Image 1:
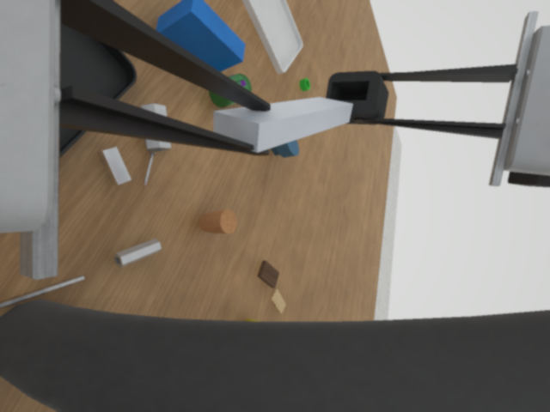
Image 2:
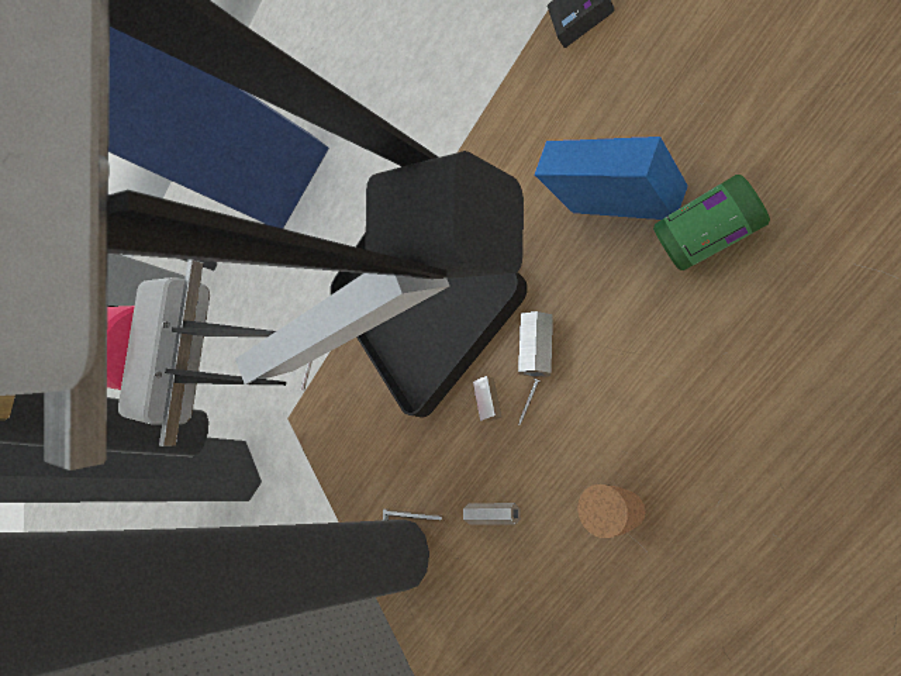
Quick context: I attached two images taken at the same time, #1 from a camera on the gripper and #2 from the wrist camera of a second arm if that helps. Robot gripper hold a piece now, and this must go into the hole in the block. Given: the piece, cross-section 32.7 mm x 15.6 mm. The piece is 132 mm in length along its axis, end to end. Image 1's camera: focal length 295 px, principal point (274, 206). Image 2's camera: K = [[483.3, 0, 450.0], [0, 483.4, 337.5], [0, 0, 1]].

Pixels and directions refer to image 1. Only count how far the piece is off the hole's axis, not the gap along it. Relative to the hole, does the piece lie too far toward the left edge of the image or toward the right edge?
It lies too far toward the left edge.

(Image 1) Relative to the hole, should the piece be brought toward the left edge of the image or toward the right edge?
It should be brought toward the right edge.

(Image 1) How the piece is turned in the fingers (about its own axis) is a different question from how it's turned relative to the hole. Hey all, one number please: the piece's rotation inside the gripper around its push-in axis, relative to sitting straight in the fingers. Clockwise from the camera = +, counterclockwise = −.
19°

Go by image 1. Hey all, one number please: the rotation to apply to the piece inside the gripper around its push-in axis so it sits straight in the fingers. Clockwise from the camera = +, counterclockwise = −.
-19°

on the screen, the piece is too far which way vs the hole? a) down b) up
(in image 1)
a

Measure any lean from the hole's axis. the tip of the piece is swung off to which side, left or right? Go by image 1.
right

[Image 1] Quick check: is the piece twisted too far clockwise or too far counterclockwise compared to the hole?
clockwise

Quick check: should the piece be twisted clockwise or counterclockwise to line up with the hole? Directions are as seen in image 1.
counterclockwise

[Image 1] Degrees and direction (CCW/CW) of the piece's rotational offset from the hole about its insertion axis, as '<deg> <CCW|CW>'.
10 CW

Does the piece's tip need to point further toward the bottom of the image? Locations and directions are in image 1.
Yes

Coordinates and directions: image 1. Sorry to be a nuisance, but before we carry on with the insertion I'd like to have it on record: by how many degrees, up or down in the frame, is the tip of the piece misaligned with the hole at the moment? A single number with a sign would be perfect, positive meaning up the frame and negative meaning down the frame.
+19°

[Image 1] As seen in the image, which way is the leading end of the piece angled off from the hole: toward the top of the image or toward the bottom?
top
